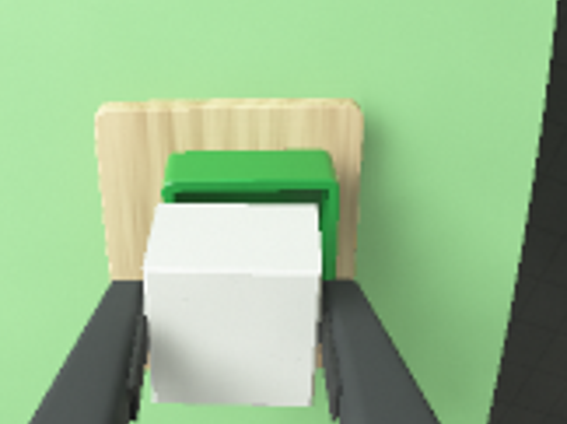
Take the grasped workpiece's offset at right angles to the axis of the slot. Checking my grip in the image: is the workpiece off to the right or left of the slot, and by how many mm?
Left, 3.4 mm
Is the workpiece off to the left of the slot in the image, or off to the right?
It's off to the left.
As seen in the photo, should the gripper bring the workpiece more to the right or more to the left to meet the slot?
It should bring it more to the right.
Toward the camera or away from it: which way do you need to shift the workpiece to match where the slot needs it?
Away
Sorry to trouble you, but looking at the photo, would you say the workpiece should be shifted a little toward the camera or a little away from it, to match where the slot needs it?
away
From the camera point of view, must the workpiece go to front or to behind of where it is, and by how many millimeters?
To behind, 1.9 mm
